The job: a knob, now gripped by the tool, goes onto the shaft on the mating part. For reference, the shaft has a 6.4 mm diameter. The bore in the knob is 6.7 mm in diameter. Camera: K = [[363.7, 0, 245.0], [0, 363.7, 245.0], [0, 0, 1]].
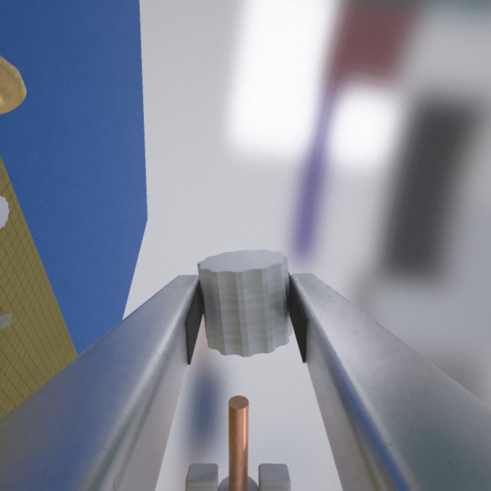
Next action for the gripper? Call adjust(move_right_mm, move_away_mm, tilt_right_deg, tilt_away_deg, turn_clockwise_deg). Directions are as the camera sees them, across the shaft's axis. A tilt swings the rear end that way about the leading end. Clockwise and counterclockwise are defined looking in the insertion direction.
adjust(-3.0, 4.4, 6, -4, 0)
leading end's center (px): (249, 335)
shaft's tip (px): (238, 402)
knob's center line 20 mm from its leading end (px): (242, 266)
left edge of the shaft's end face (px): (228, 402)
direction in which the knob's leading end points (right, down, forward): [0.09, 0.98, 0.20]
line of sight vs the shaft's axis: 52°
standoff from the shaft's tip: 25.6 mm
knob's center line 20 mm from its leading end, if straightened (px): (250, 267)
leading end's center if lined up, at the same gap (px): (238, 327)
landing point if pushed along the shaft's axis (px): (248, 412)
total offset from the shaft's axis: 5.3 mm
